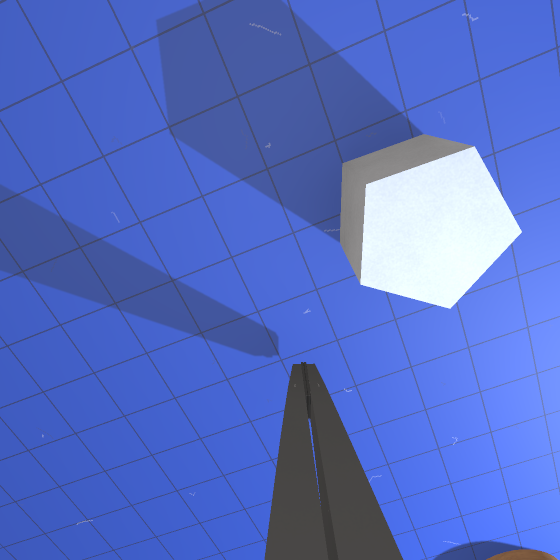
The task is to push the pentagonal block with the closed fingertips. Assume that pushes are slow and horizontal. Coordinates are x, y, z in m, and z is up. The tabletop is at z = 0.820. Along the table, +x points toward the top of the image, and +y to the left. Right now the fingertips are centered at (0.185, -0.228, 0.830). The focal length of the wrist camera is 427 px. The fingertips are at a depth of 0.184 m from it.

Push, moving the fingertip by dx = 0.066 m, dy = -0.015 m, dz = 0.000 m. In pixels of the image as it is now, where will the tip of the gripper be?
(346, 225)

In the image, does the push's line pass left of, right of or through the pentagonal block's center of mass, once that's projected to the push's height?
Left of it

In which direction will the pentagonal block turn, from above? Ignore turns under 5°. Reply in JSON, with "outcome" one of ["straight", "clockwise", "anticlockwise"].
{"outcome": "clockwise"}

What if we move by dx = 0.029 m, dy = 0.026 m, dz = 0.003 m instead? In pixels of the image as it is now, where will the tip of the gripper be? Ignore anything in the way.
(240, 317)

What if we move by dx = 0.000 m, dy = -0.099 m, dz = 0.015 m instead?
(548, 390)

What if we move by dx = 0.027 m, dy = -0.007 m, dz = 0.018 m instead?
(326, 341)

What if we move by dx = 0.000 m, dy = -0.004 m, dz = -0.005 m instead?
(312, 365)
